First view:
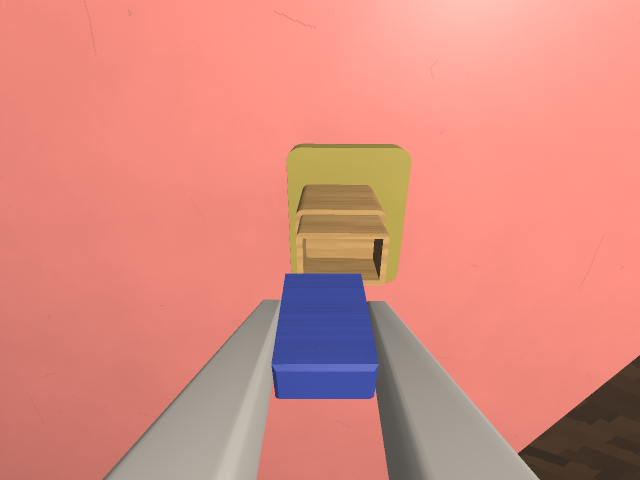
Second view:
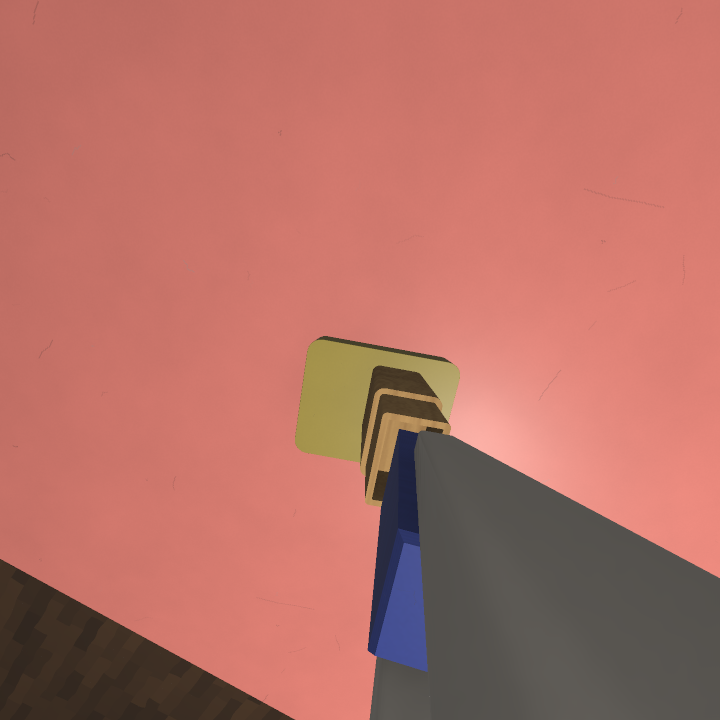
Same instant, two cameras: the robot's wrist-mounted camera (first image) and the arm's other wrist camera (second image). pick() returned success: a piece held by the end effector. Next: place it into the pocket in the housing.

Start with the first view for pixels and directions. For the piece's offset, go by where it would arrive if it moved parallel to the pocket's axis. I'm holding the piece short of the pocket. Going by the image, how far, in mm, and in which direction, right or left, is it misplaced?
6 mm, left
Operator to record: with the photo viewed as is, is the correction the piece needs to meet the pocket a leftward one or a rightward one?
Rightward
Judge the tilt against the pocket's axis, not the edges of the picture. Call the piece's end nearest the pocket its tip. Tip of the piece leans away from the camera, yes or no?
No
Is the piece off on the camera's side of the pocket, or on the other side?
the other side
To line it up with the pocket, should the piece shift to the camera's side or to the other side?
the camera's side
